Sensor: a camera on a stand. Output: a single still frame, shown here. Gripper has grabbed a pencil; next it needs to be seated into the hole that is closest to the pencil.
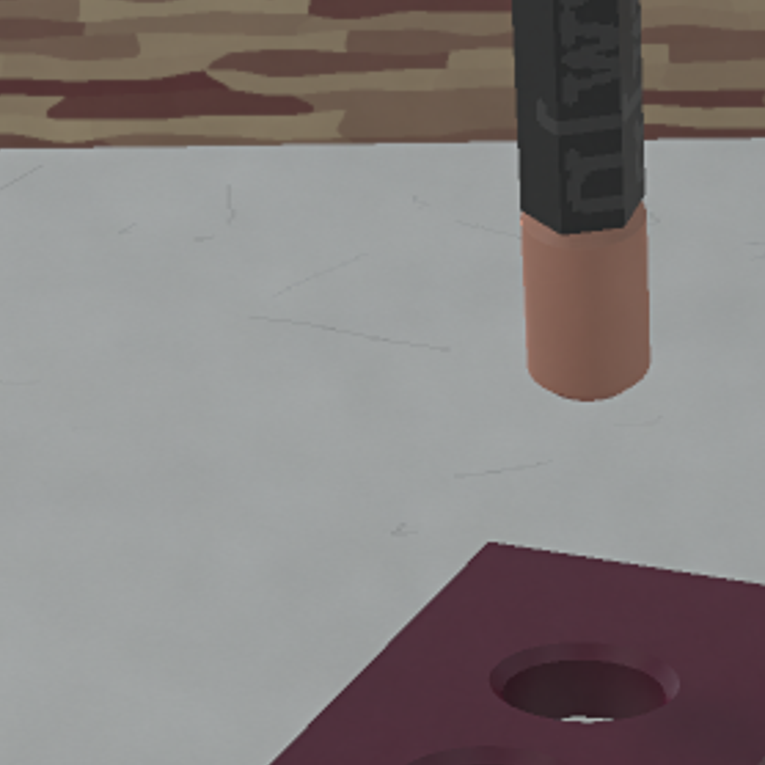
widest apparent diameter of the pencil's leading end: 94 px
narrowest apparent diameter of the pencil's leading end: 53 px

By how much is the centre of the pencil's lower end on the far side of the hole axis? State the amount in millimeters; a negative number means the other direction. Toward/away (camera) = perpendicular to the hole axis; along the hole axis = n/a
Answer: -0.8
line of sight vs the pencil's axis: 55°
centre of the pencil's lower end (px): (589, 374)
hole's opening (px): (584, 681)

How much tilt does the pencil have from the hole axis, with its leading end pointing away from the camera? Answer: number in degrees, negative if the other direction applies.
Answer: 14

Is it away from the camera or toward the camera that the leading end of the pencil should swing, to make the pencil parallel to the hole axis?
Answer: toward
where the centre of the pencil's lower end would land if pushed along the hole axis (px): (583, 685)
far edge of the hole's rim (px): (584, 647)

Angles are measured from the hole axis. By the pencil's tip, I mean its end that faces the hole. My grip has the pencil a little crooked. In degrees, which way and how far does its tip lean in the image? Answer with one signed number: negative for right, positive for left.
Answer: -2°
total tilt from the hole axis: 14°
